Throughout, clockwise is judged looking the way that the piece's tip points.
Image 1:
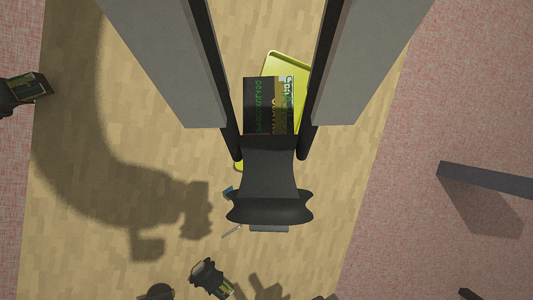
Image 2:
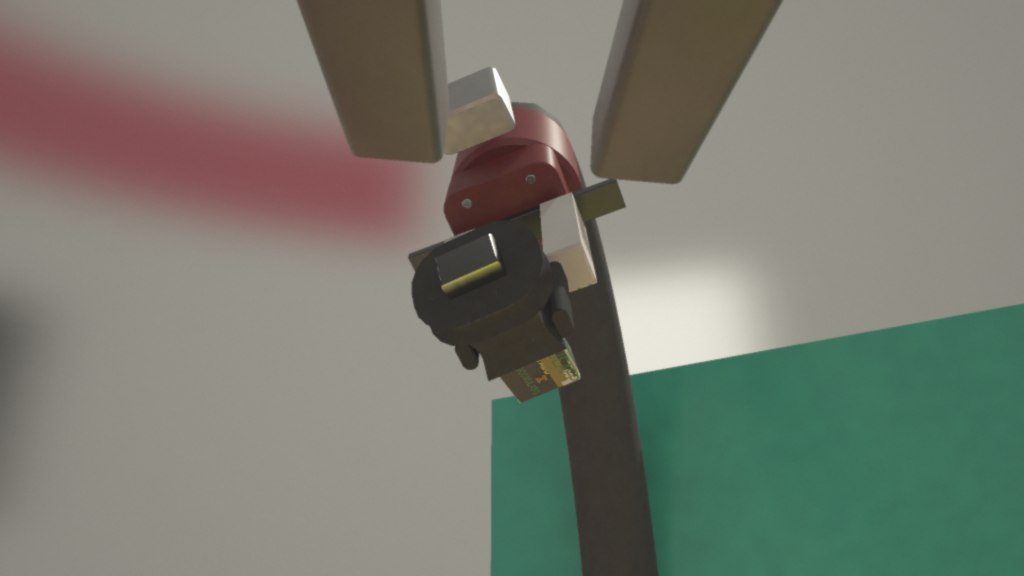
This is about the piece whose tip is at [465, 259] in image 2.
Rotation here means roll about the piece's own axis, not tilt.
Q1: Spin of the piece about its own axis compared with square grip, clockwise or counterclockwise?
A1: clockwise

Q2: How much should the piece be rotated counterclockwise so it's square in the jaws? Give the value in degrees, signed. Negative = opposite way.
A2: 4
